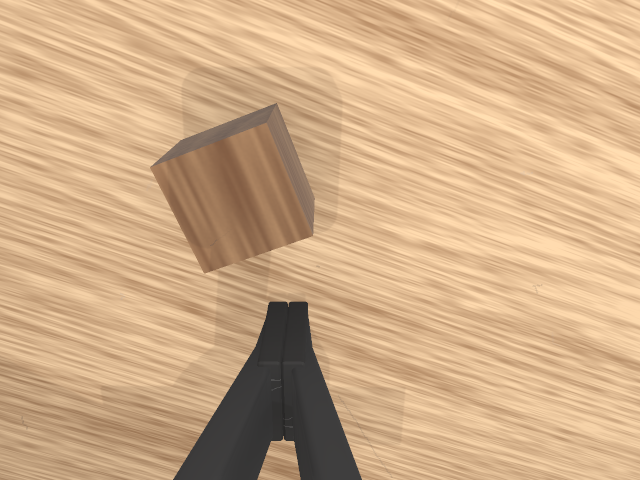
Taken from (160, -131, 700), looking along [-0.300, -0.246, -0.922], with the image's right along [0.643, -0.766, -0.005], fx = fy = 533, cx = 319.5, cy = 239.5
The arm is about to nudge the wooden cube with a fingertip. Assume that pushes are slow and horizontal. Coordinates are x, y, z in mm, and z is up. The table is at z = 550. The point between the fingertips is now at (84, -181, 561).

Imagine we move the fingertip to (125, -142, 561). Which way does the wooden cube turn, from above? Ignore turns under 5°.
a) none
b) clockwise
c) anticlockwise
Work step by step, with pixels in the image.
The push goes from (289, 336) to (269, 154).
In the image, it goes mostly up.
The center of mass is at (242, 184). Projected to the push's height, it's at (244, 180).
The push's line passes right of the center of mass.
Pushing up, right of the center of mass, turns it counterclockwise.
Answer: c

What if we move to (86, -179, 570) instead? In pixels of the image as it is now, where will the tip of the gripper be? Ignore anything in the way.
(286, 345)

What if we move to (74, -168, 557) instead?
(235, 327)

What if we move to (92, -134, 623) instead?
(82, 356)
